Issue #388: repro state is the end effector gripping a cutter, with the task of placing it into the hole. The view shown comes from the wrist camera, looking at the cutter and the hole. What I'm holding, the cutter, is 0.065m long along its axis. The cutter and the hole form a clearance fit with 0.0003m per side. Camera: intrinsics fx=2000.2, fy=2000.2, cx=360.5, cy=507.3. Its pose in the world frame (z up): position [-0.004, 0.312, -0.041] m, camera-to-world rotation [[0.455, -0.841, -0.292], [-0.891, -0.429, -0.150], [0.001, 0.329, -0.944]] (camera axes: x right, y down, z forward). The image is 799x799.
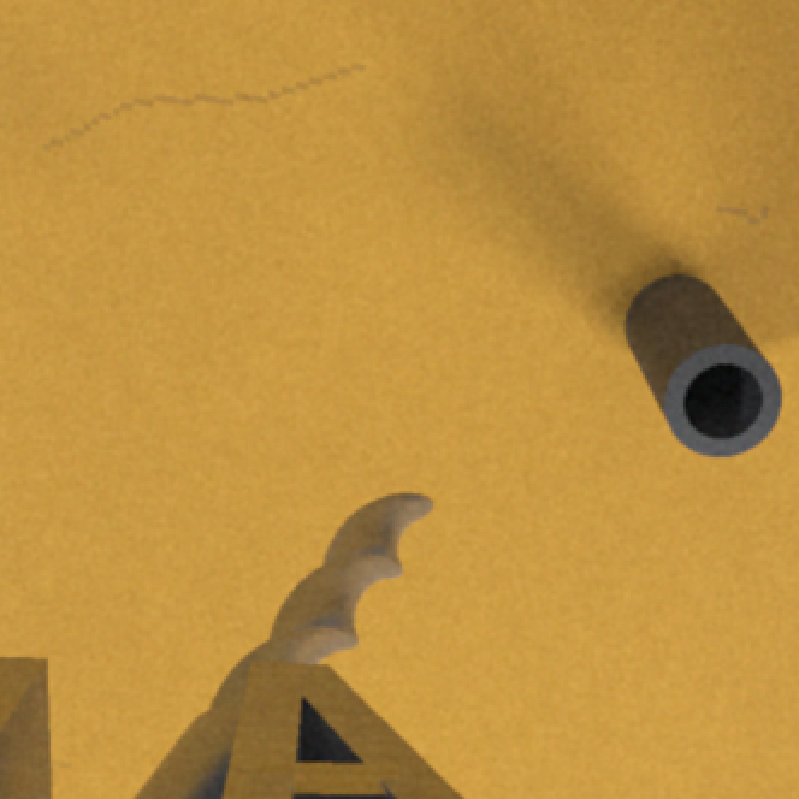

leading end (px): (399, 509)
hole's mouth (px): (723, 401)
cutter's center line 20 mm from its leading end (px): (319, 625)
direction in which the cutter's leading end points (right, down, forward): [0.22, -0.30, 0.93]
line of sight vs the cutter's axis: 21.3 degrees
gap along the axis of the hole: 8 mm
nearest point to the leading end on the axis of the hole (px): (747, 440)
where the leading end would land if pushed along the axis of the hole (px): (396, 467)
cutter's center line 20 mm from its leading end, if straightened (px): (406, 637)

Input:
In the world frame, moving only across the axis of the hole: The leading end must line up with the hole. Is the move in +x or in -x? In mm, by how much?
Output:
14 mm +x

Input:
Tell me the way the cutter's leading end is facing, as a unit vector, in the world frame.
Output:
[0.08, -0.21, -0.97]

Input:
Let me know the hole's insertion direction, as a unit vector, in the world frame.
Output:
[0.00, 0.00, -1.00]

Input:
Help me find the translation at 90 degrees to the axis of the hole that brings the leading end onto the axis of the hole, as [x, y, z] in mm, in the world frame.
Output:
[13.5, -16.7, 0.0]

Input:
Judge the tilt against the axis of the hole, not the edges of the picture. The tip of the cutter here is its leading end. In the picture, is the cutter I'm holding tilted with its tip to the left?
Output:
No

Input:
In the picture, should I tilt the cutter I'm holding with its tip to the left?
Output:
Yes

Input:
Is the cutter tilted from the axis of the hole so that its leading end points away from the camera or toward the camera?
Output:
away
